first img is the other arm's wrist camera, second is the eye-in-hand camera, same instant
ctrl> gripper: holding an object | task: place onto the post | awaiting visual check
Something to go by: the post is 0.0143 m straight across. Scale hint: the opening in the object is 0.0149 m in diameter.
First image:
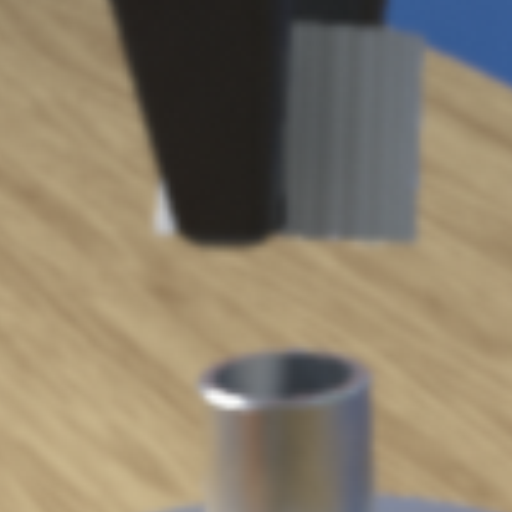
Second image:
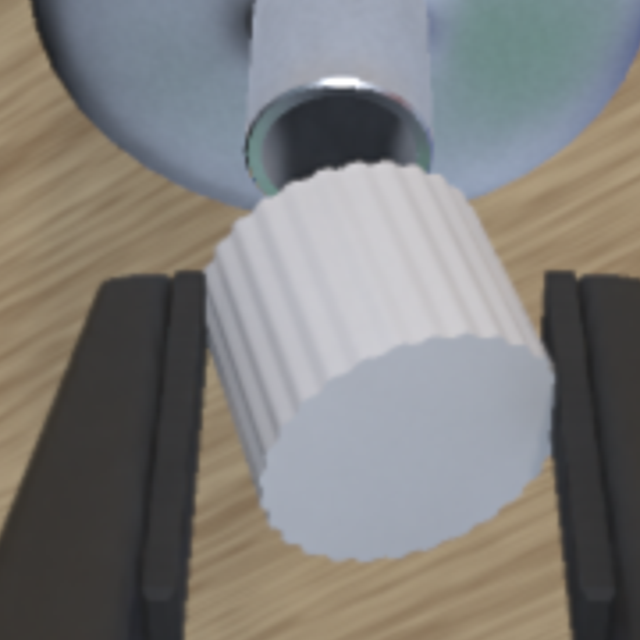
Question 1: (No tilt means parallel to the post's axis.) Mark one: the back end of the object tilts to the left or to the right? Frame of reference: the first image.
right
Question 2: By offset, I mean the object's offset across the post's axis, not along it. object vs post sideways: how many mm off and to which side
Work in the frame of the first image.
0.9 mm, right
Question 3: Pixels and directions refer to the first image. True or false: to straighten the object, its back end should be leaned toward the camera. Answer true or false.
true
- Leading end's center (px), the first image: [286, 238]
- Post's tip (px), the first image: [283, 375]
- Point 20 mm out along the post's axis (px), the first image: [270, 133]
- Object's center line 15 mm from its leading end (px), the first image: [293, 46]
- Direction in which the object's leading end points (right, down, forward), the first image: [-0.04, 0.99, 0.15]
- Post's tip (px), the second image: [339, 155]
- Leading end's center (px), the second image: [341, 274]
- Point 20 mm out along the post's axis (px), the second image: [337, 358]
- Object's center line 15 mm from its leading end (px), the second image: [409, 437]
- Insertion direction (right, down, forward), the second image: [0.00, -0.54, 0.84]
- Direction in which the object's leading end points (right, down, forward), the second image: [-0.30, -0.53, 0.80]
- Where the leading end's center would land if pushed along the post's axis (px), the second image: [342, 163]
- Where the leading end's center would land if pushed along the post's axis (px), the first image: [294, 375]
